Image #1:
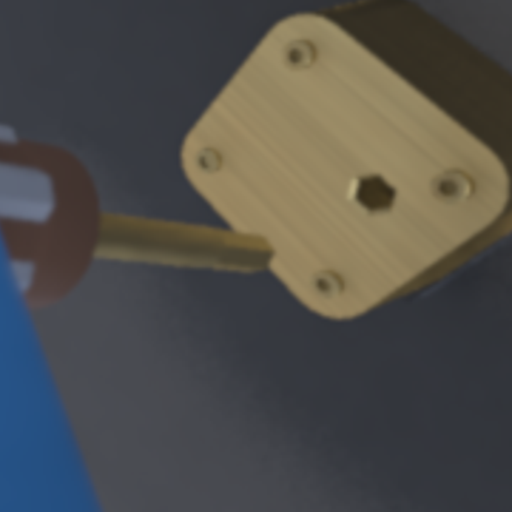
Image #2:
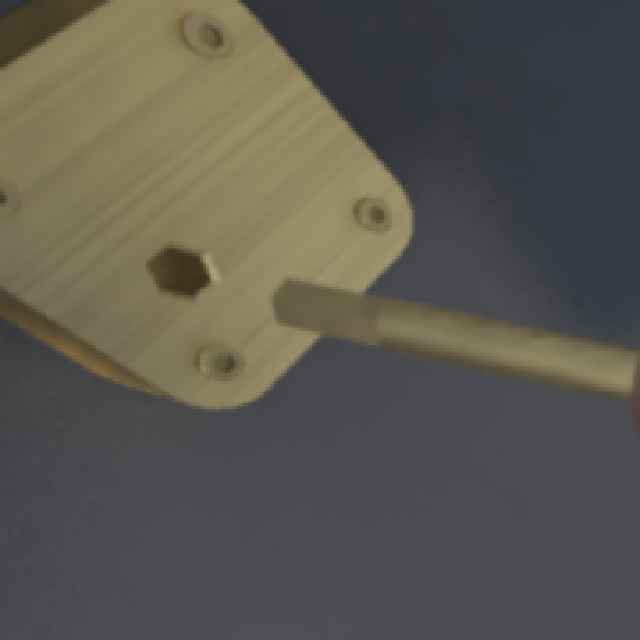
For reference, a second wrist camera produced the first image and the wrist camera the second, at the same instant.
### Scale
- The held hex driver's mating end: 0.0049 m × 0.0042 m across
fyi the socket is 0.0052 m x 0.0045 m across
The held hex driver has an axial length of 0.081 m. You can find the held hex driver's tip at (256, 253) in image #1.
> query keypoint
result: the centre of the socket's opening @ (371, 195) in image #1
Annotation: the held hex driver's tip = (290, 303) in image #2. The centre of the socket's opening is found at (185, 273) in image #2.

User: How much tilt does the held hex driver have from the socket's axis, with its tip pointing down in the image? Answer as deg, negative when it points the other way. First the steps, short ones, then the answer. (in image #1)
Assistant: Tip at (256, 253)
30 mm back along its center line: (83, 232)
If it were straight, that would be at (64, 325)
The difference has a component of 78.7 px up in the image
At about 9.33 px/mm, that's 78.7 / 9.33 = 8.4 mm
Its back end leans asin(8.4 / 30) = 16° that way, so its tip points down in the image
Answer: 16
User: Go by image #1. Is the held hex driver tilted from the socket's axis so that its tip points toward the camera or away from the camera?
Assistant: Away
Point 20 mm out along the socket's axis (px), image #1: (263, 234)
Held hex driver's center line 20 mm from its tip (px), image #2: (502, 348)
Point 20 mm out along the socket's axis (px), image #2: (301, 296)
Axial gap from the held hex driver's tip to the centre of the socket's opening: 21.9 mm
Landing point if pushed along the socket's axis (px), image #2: (161, 276)
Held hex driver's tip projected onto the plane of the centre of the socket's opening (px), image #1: (375, 210)
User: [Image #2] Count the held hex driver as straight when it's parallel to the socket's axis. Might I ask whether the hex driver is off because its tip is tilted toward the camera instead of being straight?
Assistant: Yes
